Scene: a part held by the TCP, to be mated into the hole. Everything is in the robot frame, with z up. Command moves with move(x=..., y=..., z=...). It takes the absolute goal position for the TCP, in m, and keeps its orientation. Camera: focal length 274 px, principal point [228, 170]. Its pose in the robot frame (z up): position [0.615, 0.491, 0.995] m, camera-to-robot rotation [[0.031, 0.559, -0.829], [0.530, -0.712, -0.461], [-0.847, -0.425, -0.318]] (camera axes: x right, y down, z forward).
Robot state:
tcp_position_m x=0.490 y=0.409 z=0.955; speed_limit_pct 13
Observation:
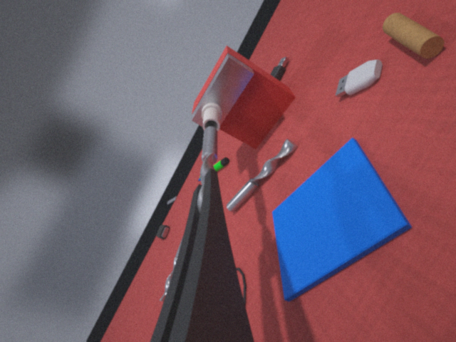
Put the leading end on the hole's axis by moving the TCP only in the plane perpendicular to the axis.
move(x=0.490, y=0.409, z=0.955)

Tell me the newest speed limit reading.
13%

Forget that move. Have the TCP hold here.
move(x=0.490, y=0.409, z=0.955)
